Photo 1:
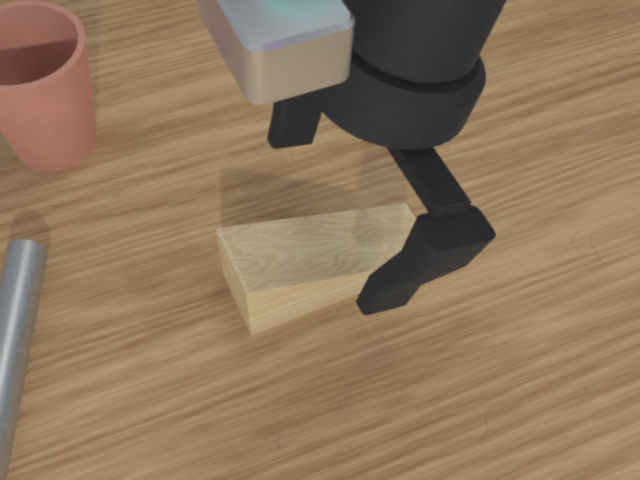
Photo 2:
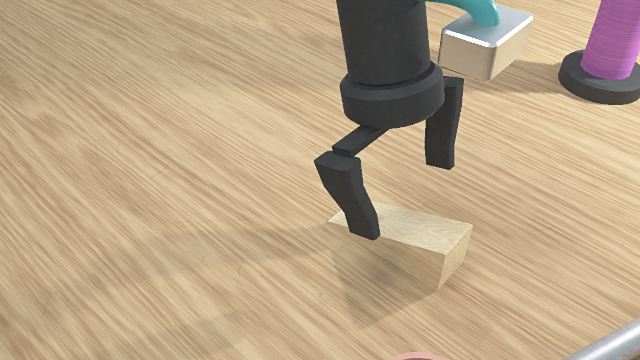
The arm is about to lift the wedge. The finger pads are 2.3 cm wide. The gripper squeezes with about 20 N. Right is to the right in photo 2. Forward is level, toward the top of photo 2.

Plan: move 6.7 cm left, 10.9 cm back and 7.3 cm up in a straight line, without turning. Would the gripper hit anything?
No.
